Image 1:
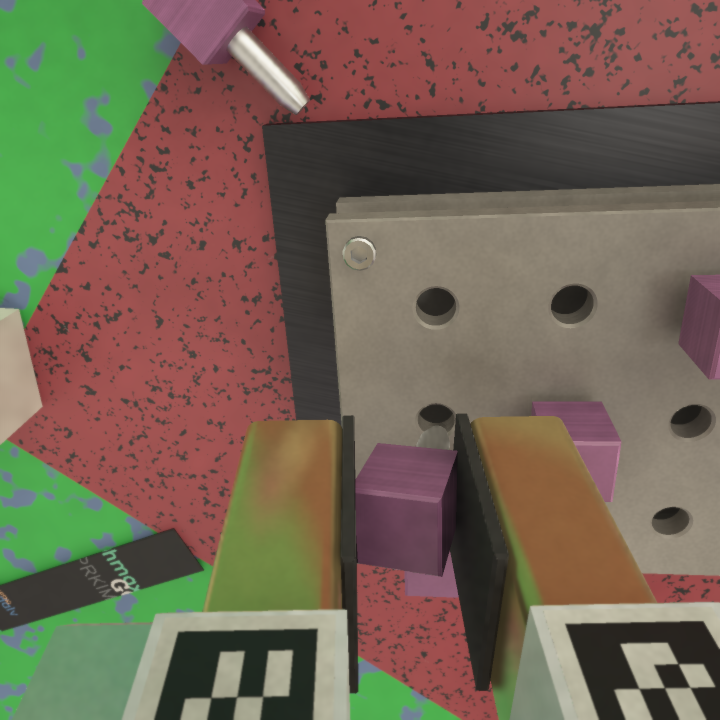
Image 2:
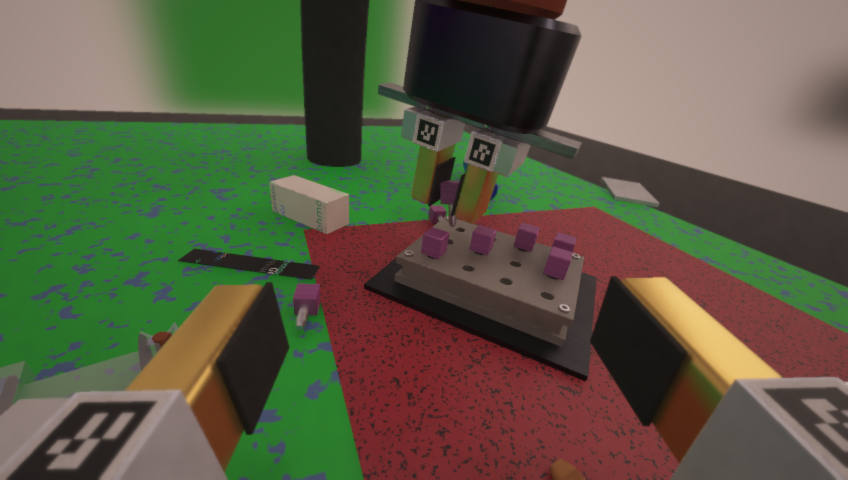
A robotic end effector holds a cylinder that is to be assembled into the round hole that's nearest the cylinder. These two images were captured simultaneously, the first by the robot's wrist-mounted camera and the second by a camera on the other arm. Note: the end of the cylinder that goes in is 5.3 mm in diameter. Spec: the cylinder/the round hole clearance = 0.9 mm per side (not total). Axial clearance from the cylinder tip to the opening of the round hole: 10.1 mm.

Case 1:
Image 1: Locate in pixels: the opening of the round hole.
(436, 421)
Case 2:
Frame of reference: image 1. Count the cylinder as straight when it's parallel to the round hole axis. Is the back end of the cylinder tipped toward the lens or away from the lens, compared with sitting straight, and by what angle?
Toward the lens, 6.3°
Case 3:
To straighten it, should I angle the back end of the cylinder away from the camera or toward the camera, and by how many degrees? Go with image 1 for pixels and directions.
Away from the camera, 6.3 degrees
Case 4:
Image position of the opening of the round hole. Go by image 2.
(447, 241)
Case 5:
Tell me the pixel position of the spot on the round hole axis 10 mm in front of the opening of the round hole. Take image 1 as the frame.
(436, 451)
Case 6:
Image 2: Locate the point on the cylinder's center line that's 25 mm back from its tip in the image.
(452, 188)
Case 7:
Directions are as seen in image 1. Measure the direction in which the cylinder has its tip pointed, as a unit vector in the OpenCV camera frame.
[0.30, -0.33, 0.89]
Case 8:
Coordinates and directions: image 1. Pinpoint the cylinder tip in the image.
(437, 434)
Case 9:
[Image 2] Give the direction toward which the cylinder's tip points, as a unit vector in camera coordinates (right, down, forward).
[0.03, 0.94, 0.33]
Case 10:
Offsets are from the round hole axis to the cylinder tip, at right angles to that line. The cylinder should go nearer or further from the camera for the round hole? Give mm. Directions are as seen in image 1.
Further, 3.6 mm.
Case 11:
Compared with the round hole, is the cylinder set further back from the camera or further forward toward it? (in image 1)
Further forward
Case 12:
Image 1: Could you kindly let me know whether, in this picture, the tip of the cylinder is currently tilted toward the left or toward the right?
The tip is tilted toward the right.
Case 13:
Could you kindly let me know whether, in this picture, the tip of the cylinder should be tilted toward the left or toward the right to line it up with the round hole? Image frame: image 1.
The tip should be tilted toward the left.
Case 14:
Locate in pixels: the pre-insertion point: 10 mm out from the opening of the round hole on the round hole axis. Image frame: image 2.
(450, 228)
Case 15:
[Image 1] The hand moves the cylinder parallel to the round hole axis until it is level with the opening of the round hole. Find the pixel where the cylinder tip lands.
(437, 405)
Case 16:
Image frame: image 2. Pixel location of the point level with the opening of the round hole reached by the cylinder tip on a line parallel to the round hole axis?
(450, 239)
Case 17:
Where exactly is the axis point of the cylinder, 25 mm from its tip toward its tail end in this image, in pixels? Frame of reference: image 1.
(403, 516)
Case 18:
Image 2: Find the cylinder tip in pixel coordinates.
(452, 226)
